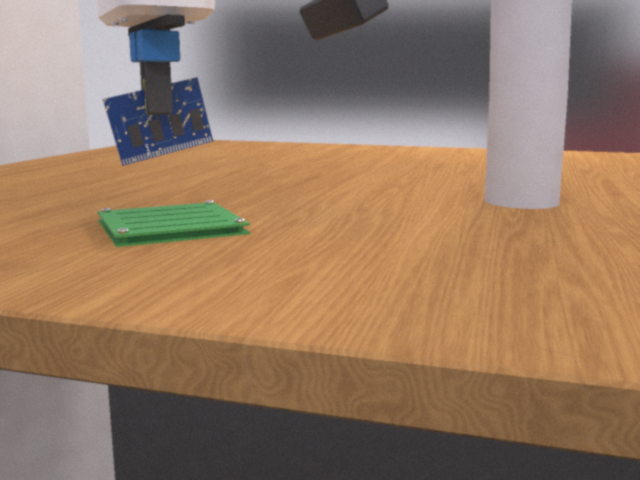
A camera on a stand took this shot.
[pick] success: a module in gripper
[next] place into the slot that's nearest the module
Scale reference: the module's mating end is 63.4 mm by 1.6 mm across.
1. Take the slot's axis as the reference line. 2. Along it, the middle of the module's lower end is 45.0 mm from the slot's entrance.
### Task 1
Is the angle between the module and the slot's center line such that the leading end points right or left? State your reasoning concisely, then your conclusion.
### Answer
Leading end at (168, 153)
20 mm back along its center line: (161, 124)
If it were straight, that would be at (167, 123)
The difference has a component of 6.5 px left
At about 1.54 px/mm, that's 6.5 / 1.54 = 4.2 mm
Its back end leans asin(4.2 / 20) = 12° that way, so its leading end points right
So: Right

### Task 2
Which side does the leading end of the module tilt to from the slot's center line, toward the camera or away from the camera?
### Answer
Away

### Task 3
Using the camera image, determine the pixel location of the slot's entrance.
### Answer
(174, 219)

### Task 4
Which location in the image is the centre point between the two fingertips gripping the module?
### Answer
(157, 113)

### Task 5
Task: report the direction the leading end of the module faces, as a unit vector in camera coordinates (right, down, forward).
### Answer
[0.19, 0.92, 0.33]

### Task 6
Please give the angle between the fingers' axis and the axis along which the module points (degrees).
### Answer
13°

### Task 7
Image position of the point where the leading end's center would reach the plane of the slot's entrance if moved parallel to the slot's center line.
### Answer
(172, 218)
